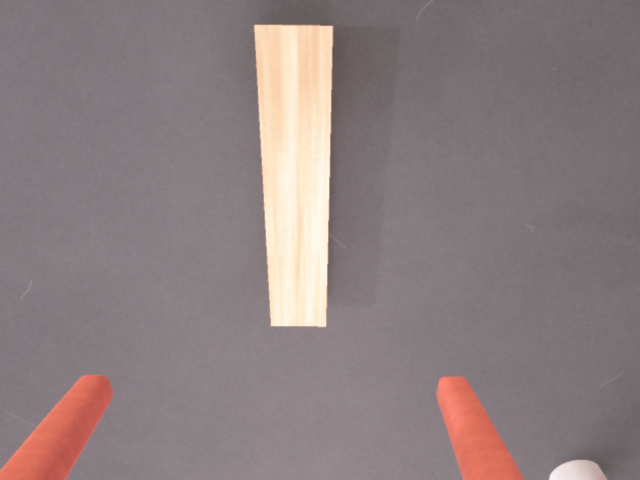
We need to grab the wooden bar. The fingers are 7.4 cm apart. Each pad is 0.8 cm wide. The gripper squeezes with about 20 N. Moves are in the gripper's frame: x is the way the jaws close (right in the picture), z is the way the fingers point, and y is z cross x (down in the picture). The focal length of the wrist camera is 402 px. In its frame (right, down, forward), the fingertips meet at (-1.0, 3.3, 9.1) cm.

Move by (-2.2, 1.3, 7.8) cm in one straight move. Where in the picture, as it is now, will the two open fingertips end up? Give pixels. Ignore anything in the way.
(152, 262) and (332, 263)

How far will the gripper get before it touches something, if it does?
All the way

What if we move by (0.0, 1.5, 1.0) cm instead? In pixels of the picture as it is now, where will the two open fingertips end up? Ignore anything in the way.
(141, 397) and (420, 398)

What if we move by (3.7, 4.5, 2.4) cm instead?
(287, 427) and (510, 428)

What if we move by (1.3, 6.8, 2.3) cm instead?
(223, 471) and (431, 472)
